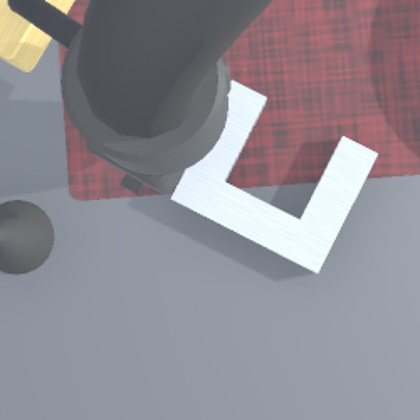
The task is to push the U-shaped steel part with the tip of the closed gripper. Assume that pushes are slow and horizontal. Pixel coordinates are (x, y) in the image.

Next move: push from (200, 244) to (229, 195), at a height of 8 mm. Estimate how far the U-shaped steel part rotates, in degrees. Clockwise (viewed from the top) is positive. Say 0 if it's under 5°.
11

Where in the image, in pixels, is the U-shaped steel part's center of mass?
(269, 187)

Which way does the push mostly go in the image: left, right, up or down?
up
